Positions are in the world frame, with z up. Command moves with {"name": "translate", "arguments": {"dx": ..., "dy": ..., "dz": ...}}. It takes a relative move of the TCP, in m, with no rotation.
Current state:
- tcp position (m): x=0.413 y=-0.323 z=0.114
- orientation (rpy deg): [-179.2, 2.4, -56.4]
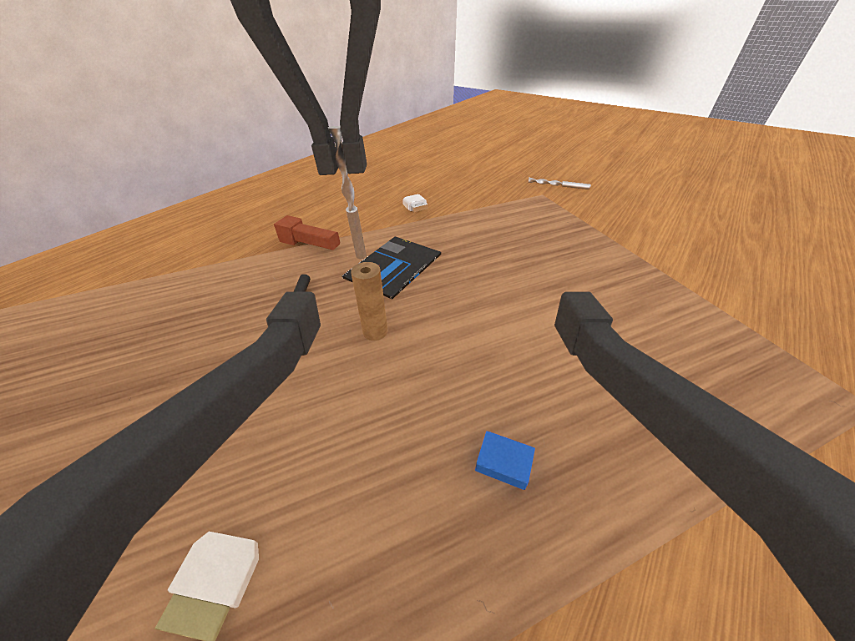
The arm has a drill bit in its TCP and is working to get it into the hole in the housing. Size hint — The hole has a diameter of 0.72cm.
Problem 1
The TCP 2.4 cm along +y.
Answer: {"name": "translate", "arguments": {"dx": 0.000, "dy": 0.024, "dz": 0.000}}
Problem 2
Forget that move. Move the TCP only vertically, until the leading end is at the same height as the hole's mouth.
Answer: {"name": "translate", "arguments": {"dx": 0.000, "dy": 0.000, "dz": -0.009}}
